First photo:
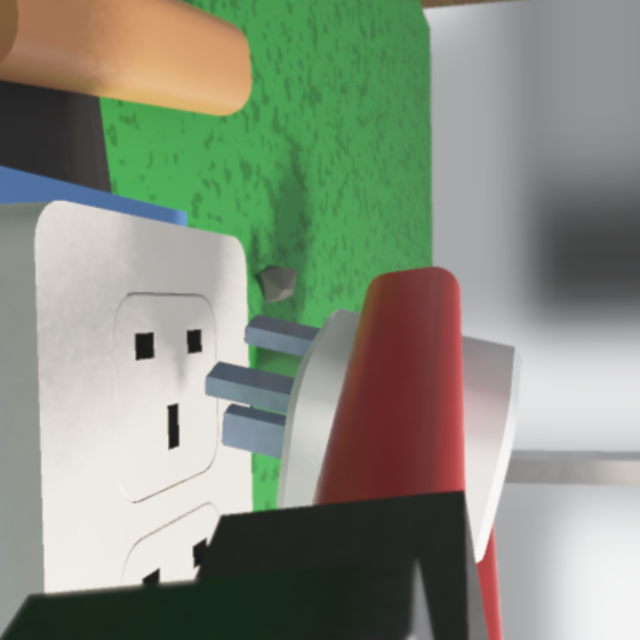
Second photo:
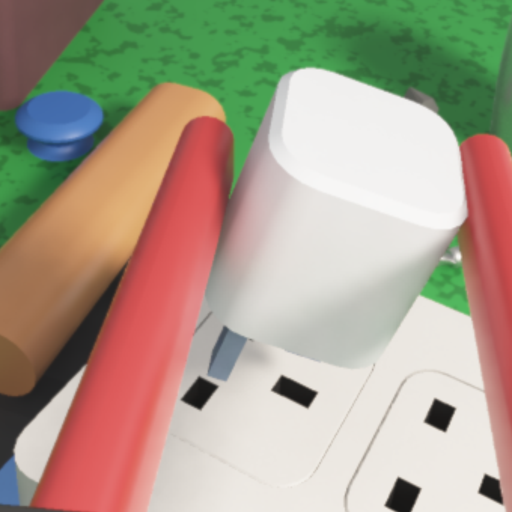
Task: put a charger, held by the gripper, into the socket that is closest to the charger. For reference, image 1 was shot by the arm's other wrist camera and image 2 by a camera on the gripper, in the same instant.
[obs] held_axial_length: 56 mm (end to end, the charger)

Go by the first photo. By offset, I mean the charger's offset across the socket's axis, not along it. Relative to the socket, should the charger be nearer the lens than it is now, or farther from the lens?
Farther
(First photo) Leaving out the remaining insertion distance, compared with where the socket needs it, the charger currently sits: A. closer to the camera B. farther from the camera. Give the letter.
A
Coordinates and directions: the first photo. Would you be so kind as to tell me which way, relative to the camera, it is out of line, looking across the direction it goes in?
Toward the camera
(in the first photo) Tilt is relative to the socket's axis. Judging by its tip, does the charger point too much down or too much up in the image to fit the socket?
up
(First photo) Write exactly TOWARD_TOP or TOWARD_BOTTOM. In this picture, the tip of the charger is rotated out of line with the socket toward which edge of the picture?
TOWARD_TOP
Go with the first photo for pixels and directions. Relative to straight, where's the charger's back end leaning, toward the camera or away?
It's leaning away from the camera.
